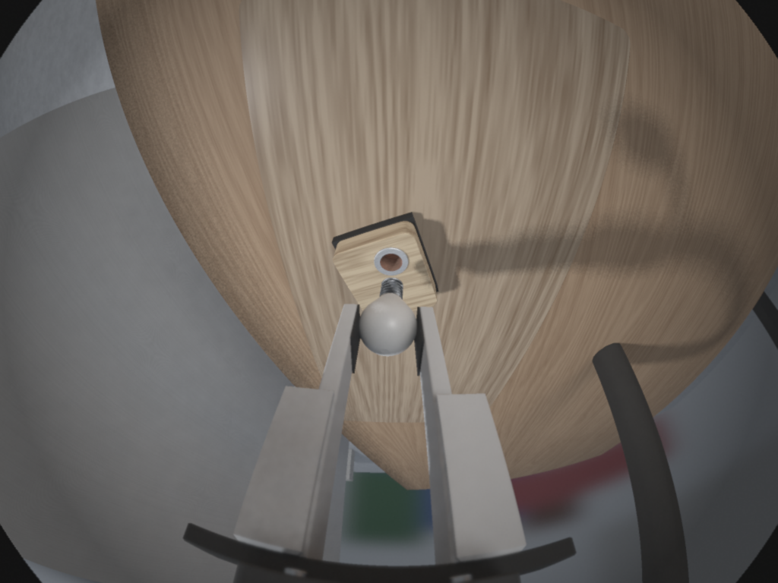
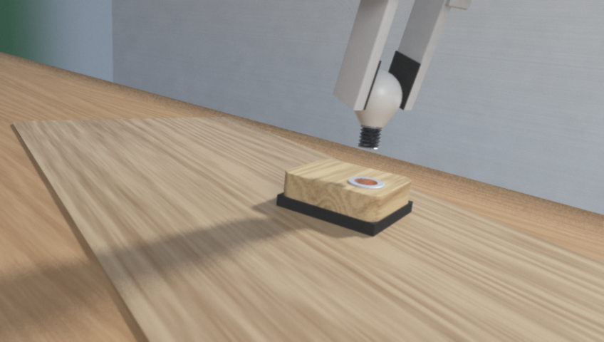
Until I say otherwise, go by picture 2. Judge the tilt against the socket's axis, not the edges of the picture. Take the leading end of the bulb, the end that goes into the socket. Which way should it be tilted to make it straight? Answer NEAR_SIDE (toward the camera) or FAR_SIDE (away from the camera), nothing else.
FAR_SIDE
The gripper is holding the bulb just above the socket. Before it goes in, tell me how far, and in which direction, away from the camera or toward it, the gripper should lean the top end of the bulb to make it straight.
5 degrees, toward the camera
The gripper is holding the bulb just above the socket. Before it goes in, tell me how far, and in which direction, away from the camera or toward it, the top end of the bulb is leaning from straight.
5 degrees, away from the camera
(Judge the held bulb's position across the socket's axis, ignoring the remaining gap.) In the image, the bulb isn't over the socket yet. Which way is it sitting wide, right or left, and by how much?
Left, 1.3 mm
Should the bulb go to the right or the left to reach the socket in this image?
The right
